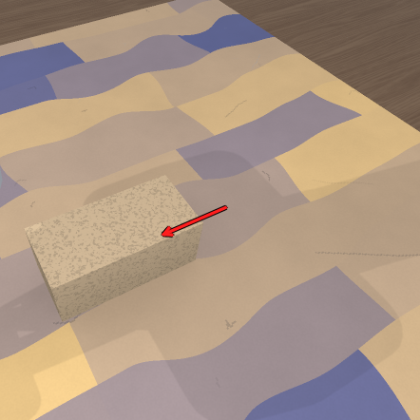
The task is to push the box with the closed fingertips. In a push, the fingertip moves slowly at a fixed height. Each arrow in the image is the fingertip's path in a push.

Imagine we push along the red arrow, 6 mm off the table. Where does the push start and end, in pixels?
From (225, 207) to (163, 234)

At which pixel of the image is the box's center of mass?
(115, 245)

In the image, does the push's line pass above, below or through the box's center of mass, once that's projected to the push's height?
Through it

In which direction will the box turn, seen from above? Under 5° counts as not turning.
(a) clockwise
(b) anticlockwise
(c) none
c
